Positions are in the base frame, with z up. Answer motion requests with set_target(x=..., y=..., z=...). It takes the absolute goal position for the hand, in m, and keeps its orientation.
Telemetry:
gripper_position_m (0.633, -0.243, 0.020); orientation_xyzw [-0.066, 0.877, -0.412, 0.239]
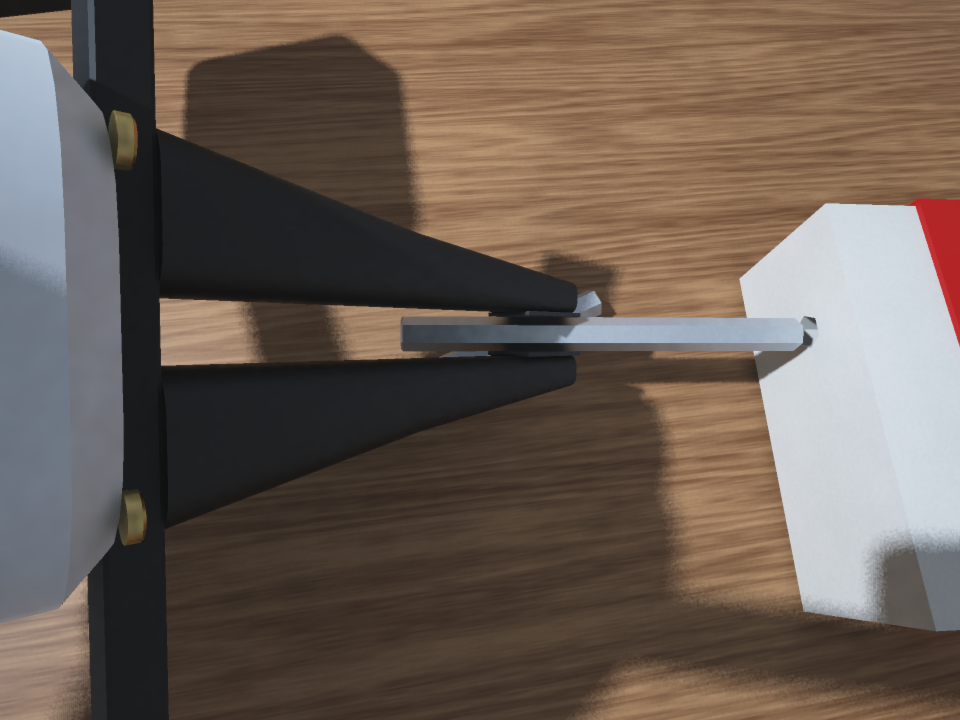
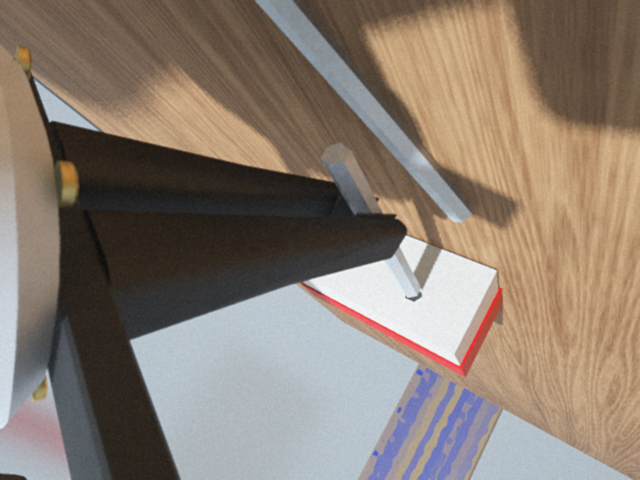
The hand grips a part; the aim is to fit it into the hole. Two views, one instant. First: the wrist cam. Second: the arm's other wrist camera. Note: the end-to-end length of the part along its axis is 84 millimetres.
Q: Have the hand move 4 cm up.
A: set_target(x=0.633, y=-0.243, z=0.060)
